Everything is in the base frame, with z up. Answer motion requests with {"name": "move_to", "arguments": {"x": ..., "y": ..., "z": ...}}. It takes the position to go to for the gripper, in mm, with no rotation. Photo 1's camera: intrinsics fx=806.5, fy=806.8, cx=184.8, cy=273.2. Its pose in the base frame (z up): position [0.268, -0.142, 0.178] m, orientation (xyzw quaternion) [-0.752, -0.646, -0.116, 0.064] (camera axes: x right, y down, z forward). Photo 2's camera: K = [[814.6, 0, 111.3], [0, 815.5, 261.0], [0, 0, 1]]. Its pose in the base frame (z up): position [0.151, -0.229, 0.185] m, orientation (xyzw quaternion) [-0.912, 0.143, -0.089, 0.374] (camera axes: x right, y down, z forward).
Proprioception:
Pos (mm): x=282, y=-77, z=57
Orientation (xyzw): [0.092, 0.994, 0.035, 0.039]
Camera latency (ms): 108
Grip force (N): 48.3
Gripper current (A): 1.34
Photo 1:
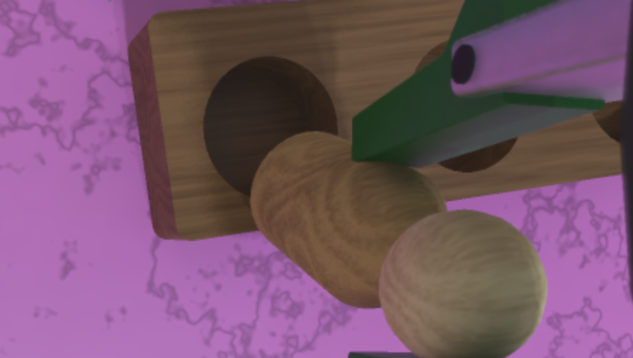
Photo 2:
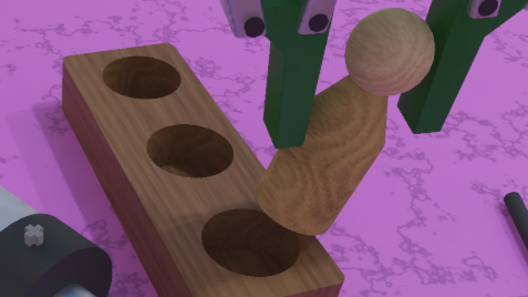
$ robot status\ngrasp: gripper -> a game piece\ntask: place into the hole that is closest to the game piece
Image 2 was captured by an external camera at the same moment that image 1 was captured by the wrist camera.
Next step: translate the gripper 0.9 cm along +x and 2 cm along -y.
{"name": "move_to", "arguments": {"x": 291, "y": -97, "z": 57}}
